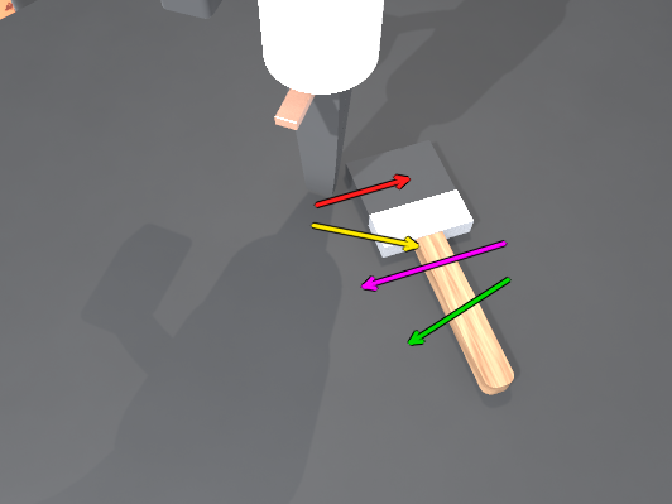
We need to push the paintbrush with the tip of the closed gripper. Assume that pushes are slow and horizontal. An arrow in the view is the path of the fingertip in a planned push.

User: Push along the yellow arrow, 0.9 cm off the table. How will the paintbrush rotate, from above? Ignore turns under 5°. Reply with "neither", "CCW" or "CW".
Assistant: CCW
